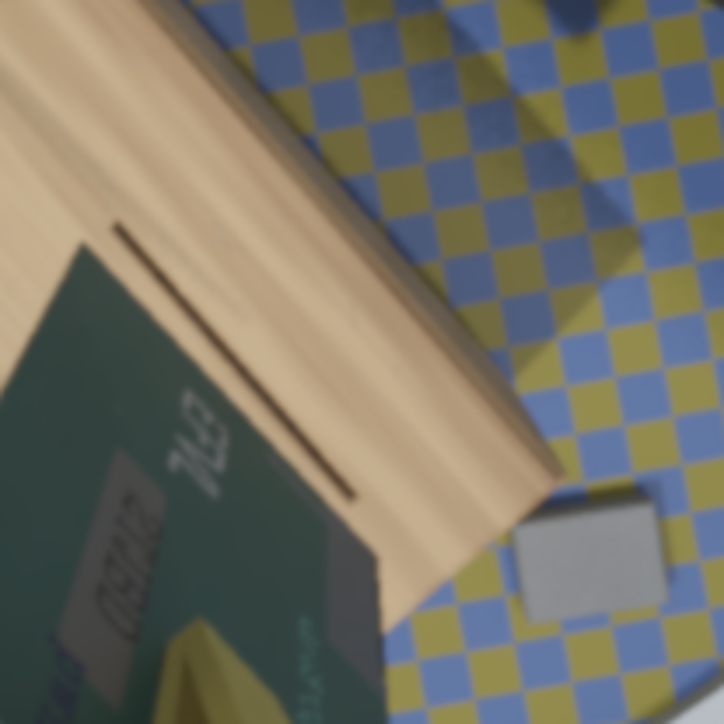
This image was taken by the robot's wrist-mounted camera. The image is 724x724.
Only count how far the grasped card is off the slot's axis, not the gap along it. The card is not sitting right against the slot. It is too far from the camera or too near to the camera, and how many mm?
Too near to the camera, by 8 mm.
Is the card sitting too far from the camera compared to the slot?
No
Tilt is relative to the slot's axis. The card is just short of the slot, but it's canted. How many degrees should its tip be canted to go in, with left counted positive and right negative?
+6°
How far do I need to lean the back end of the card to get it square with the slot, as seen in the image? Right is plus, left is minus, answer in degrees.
6°
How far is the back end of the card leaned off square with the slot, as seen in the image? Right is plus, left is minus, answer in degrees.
-6°
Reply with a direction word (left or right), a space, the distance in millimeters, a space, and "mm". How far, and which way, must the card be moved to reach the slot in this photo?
right 1 mm
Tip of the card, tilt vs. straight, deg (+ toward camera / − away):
2°
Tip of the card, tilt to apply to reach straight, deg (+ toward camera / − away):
-2°
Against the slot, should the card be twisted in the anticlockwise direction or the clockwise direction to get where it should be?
clockwise
